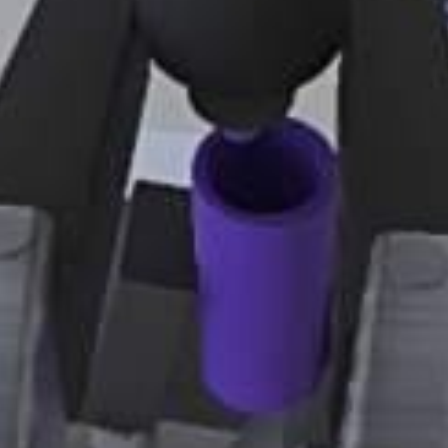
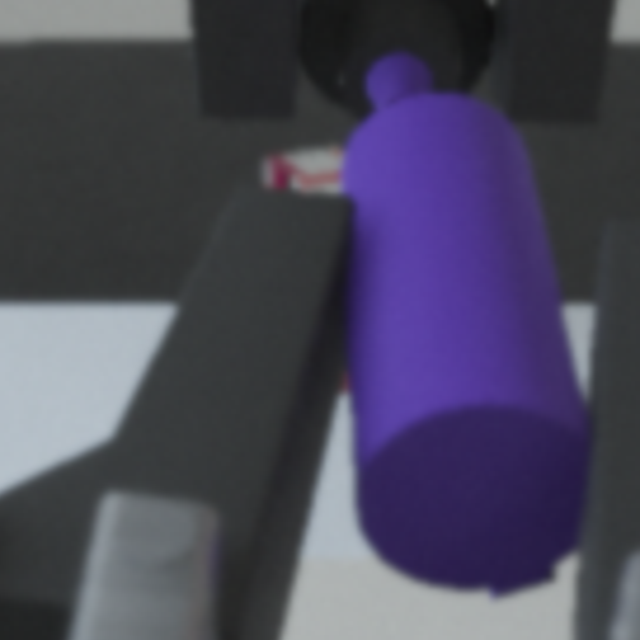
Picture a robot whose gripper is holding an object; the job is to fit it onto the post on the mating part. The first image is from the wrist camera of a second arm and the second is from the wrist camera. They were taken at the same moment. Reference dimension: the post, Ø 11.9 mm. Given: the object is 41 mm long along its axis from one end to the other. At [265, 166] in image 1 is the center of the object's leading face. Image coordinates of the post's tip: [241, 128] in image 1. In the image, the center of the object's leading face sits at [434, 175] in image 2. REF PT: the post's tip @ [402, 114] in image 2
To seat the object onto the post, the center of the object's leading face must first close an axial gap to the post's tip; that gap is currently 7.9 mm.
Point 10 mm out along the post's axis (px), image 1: [240, 187]
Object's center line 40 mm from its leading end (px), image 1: [261, 357]
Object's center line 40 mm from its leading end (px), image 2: [478, 491]
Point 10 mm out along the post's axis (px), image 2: [406, 173]
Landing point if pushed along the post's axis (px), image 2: [429, 129]
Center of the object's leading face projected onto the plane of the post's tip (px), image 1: [266, 119]
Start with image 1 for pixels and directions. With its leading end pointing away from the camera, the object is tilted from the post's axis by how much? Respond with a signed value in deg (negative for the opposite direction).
1
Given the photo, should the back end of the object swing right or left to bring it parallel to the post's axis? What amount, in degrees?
0 degrees
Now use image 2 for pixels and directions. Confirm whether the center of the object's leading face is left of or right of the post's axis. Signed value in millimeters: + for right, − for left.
2.3
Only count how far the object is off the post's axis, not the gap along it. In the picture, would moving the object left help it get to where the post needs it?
Yes
